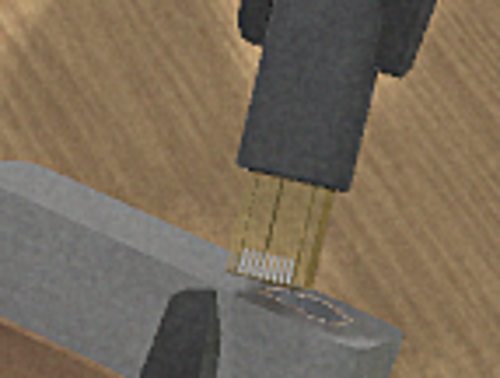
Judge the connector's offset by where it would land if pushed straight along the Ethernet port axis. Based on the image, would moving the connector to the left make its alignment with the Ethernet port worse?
Yes
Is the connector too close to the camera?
Yes.
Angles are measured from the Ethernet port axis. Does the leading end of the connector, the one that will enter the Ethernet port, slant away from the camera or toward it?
toward
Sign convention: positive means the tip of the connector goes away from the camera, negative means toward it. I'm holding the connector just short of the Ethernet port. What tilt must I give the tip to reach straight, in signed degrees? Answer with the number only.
11
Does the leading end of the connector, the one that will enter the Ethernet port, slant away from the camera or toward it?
toward
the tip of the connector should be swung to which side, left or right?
left
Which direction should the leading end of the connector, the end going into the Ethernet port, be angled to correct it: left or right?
left
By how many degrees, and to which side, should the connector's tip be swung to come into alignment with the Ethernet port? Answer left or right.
6 degrees, left
